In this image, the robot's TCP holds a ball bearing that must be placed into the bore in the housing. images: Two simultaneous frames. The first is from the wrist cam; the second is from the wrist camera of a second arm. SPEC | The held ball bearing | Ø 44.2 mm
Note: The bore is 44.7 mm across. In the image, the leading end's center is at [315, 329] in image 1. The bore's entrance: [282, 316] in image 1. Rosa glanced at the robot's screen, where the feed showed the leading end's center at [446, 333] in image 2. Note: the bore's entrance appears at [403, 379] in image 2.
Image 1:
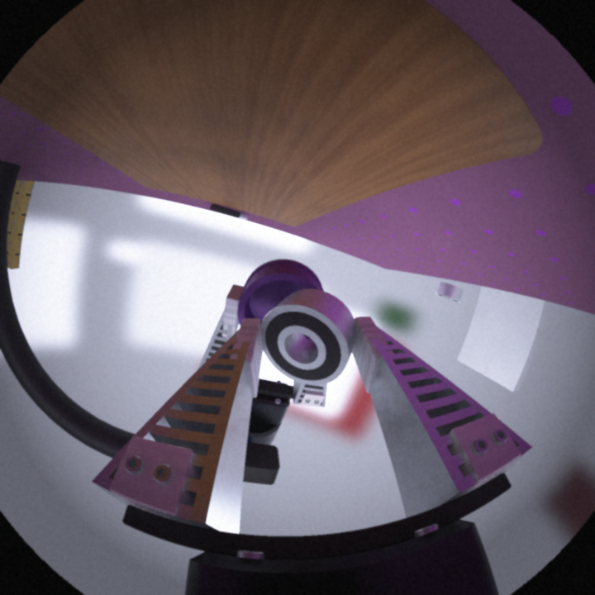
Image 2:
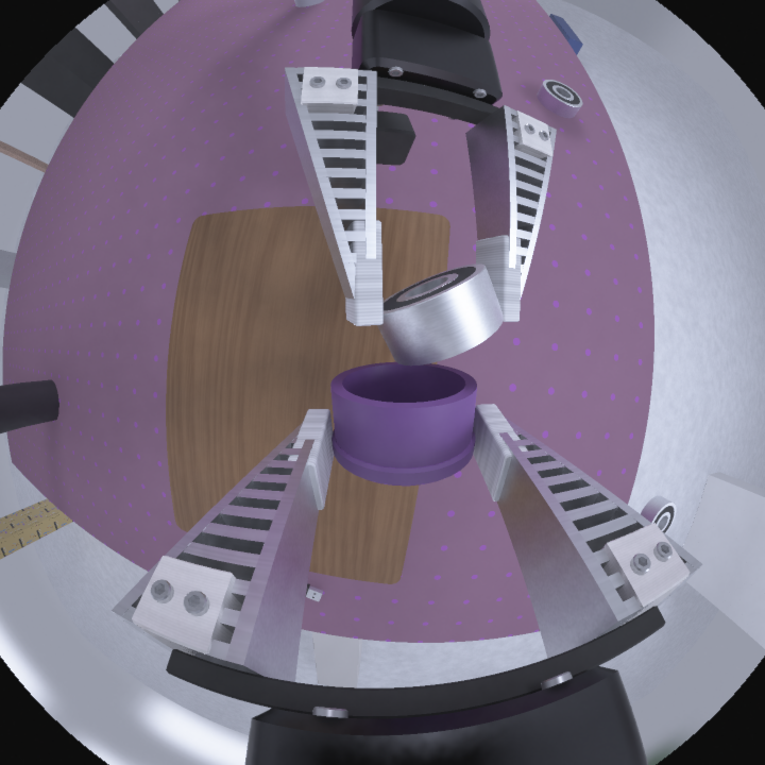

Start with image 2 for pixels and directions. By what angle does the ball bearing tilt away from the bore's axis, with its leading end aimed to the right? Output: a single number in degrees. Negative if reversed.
+24
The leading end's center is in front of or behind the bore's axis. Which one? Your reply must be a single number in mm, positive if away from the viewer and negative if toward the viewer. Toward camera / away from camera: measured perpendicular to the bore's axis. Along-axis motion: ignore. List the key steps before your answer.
Image 2: leading end at [446, 333], bore at [403, 379]
Image 1: leading end at [315, 329], bore at [282, 316]
Let g be the gap along the axis, d the offset away from image 2's camera, and s the offset to the right in image 2
s ≈ 15.5 mm
In image 2 it looks 17.3 mm out along the axis: 0.95 g + 0.3 d - 0.02 s = 17.3
In image 1 it looks 5.6 mm out along the axis: 0.48 g - 0.83 d + 0.3 s = 5.6
Solving: g = 16.0 mm, d = 8.1 mm
Answer: +8.1
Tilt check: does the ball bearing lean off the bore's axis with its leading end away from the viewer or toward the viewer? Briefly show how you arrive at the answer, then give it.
If it were straight, the ball bearing would be seen about 82° from end-on
It's seen about 71° from end-on
Its tail end leans 82 - 71 = 11° toward the viewer, so its leading end points away from the viewer
Answer: away
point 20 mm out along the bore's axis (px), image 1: [281, 335]
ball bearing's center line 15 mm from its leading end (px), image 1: [304, 344]
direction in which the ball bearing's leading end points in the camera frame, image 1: [0.40, -0.36, 0.84]
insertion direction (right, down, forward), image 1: [-0.04, -0.40, 0.92]
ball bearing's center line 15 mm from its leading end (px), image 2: [431, 297]
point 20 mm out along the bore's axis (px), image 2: [403, 324]
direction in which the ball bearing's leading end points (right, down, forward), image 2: [0.44, 0.81, 0.38]
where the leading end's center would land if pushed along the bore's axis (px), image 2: [445, 374]
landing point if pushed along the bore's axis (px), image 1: [312, 314]
